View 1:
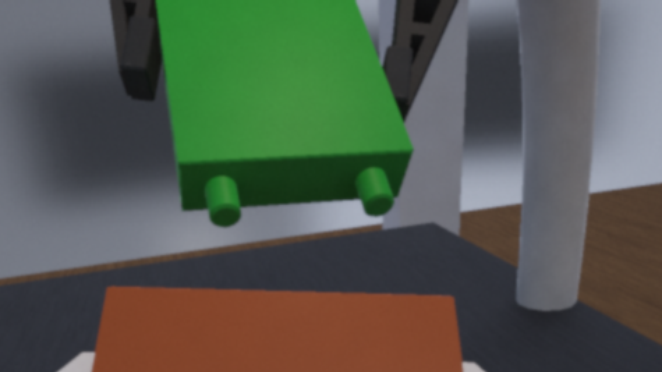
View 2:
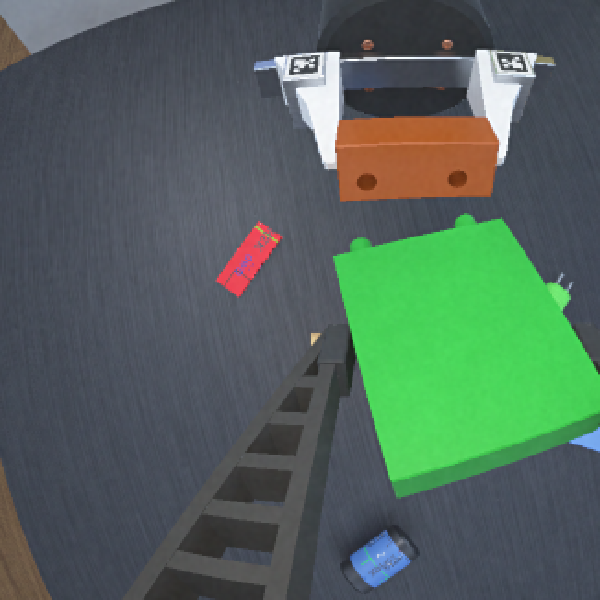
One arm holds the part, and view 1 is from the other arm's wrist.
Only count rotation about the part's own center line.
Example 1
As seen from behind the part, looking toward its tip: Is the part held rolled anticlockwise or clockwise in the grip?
anticlockwise

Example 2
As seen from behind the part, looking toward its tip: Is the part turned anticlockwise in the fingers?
yes

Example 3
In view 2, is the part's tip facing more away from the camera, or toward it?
away

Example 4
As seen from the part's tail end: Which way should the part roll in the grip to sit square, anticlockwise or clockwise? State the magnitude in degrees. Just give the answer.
clockwise, 2°
